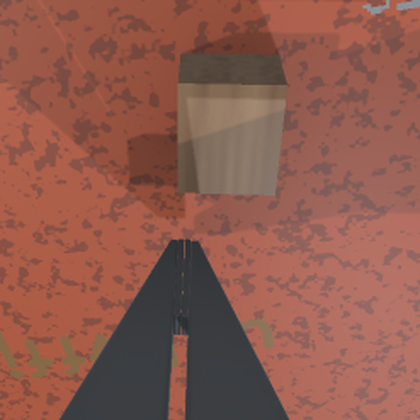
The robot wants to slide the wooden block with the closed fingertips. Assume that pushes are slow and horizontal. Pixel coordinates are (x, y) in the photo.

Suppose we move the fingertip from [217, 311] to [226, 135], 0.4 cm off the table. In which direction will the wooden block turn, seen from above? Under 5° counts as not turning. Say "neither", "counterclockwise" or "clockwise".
neither
